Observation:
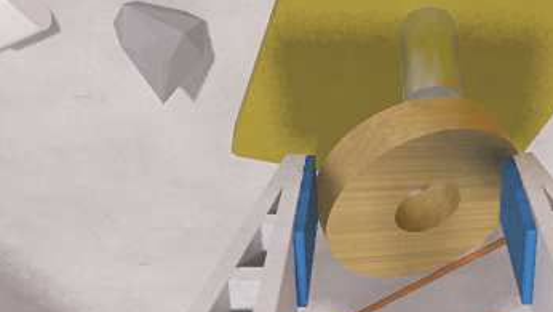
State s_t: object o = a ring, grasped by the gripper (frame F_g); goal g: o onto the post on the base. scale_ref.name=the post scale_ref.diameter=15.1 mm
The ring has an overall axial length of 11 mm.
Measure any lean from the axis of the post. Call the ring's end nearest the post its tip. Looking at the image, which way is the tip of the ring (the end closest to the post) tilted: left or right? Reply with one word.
left
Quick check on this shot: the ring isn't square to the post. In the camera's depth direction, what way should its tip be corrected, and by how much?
Toward the camera, 7°
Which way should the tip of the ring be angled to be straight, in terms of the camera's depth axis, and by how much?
Toward the camera, 7°
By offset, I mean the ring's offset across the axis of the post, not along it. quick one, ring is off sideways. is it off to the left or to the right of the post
to the left
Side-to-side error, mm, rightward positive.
-6 mm
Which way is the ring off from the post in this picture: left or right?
left
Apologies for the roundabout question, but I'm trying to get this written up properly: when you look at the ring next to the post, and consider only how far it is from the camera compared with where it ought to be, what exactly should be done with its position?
Move it farther from the camera
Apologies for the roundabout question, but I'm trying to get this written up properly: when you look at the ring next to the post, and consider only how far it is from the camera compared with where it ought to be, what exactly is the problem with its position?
It's too close to the camera
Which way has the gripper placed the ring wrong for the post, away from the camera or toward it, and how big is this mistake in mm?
Toward the camera, 4 mm.
